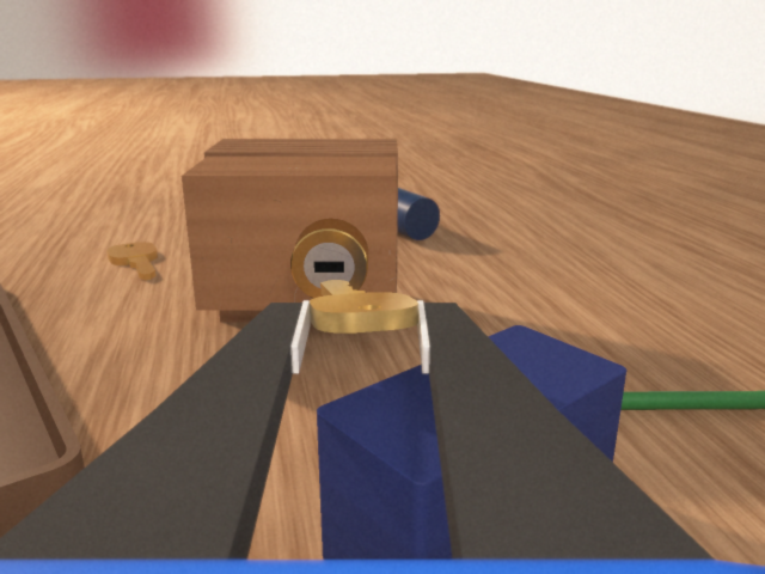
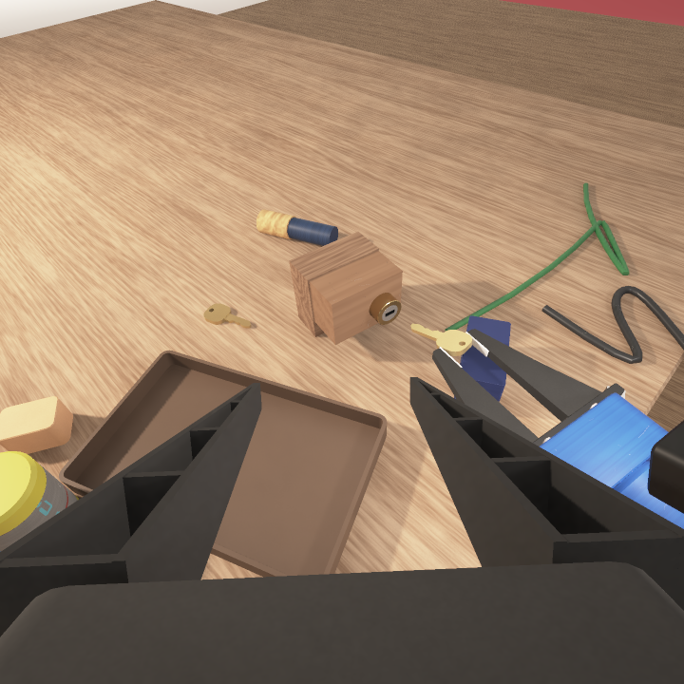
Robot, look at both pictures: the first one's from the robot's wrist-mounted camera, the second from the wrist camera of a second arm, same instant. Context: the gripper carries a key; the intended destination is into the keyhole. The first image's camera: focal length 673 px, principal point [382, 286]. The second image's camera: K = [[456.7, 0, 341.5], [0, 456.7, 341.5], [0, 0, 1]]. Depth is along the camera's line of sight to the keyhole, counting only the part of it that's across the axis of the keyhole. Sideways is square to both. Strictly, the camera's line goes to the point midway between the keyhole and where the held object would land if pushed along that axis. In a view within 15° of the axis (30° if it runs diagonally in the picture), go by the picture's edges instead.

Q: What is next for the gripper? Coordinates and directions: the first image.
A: Swing the key's tail end 11° left and 15° farther from the camera, pivoting on its leading end. Move the key 2 mm left and 3 mm farther from the camera. Then slide it straight in.
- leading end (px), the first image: [334, 285]
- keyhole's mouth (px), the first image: [329, 266]
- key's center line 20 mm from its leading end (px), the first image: [350, 299]
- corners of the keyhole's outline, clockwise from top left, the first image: [313, 260], [344, 260], [344, 272], [314, 272]
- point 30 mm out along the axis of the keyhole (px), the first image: [319, 312]
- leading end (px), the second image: [411, 326]
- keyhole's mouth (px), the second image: [389, 313]
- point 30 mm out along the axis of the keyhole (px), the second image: [417, 339]
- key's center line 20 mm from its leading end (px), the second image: [437, 335]
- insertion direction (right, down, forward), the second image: [-0.54, -0.61, 0.58]
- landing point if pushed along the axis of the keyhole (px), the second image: [393, 308]
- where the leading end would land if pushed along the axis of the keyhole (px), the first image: [339, 257]
